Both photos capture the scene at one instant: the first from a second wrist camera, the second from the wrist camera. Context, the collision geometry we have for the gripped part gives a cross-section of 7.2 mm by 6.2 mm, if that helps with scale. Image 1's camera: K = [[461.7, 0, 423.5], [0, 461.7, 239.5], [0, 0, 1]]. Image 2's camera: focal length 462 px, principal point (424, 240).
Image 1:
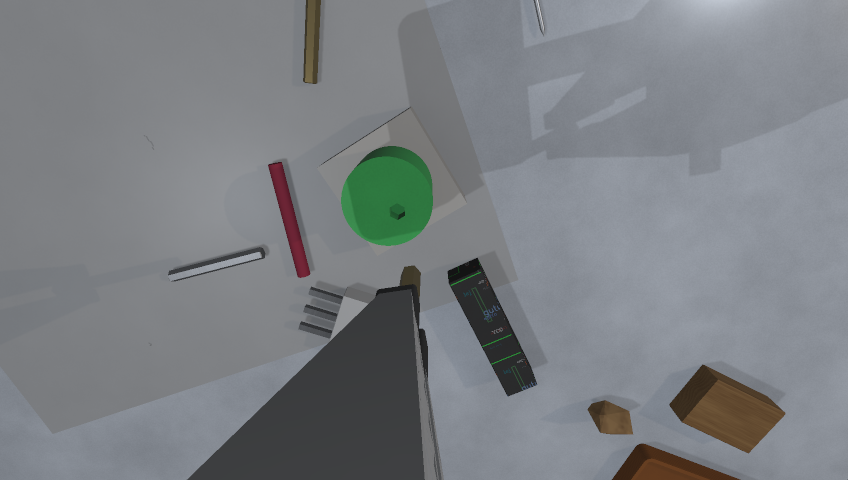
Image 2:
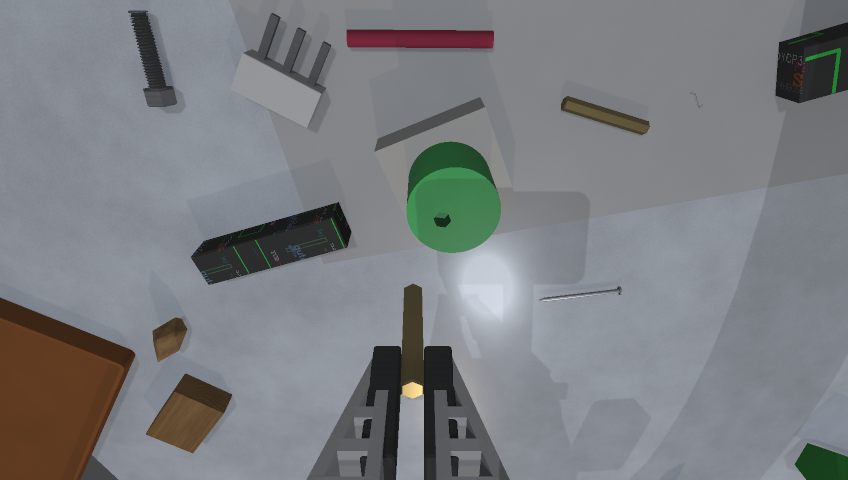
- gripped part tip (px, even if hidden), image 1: (410, 273)
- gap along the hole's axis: 43.6 mm
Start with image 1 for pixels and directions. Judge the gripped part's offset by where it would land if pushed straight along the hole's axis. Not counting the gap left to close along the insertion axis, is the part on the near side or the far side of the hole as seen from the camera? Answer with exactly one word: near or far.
far
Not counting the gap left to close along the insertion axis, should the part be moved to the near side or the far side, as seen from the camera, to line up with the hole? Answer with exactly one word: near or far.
near
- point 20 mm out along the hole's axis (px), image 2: (444, 243)
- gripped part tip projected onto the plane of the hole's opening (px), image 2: (414, 231)
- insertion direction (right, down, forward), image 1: [0.01, -0.32, 0.95]
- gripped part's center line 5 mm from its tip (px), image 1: (410, 279)
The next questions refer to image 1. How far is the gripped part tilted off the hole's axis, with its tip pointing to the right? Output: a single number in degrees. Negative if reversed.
0
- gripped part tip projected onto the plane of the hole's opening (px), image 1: (414, 235)
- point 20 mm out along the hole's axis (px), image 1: (393, 225)
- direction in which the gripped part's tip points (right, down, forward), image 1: [0.01, -0.31, 0.95]
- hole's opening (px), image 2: (442, 220)
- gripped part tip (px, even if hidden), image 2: (413, 291)
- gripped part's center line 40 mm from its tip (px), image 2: (412, 377)
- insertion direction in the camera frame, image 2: [0.00, -0.49, 0.87]
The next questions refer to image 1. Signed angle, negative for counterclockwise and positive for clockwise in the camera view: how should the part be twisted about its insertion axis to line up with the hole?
-22°
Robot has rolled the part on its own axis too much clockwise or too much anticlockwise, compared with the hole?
clockwise
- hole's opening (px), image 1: (397, 211)
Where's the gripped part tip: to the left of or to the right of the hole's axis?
right
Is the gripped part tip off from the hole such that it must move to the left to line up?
yes
